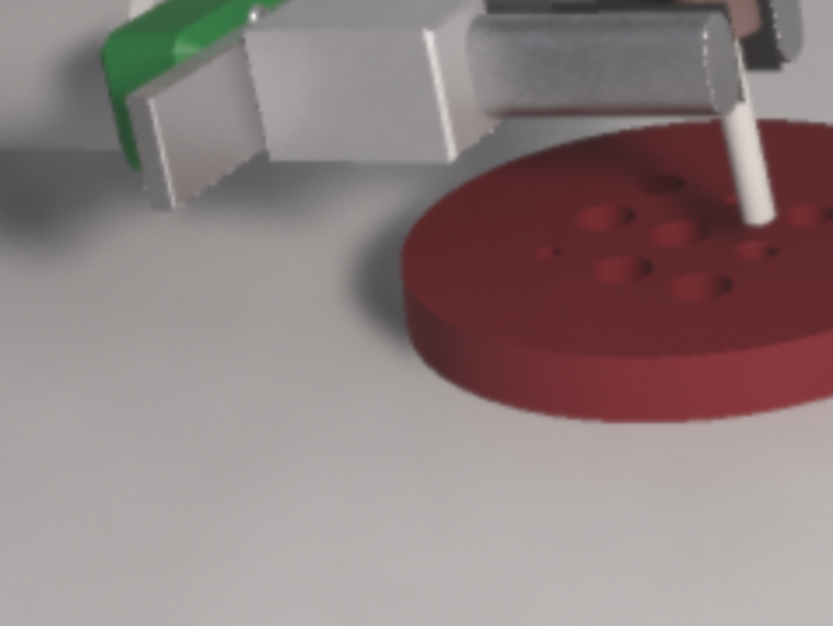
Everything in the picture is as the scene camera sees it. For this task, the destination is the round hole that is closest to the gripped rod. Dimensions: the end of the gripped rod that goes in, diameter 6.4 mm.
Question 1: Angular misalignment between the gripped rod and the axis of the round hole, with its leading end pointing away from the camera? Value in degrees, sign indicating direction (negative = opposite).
-6
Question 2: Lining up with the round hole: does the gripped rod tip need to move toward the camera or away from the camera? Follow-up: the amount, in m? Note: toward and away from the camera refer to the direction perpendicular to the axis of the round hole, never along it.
toward, 0.0018 m
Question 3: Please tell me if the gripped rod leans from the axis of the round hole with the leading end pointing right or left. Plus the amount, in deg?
right, 7°
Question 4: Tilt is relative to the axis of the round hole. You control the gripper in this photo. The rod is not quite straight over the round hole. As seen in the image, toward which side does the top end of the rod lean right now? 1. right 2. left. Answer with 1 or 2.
2
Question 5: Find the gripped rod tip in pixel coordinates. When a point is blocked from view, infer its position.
[759, 221]
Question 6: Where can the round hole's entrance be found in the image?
[756, 250]
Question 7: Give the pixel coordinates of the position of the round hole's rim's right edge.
[775, 248]
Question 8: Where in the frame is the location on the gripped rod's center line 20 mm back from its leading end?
[739, 125]
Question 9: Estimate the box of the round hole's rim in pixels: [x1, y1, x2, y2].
[737, 242, 775, 258]
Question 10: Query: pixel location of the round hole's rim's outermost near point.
[757, 257]
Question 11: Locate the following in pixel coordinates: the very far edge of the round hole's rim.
[755, 242]
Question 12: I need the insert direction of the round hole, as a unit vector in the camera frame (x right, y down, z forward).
[0.04, 0.95, 0.32]
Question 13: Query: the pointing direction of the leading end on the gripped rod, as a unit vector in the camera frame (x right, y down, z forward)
[0.18, 0.96, 0.22]
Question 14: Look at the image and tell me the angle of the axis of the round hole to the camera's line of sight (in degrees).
66°
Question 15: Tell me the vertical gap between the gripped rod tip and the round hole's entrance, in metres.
0.0053 m
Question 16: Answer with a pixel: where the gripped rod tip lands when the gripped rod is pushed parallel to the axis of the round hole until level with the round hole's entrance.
[761, 246]
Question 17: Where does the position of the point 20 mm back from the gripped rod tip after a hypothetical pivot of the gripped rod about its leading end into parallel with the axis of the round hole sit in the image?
[752, 126]
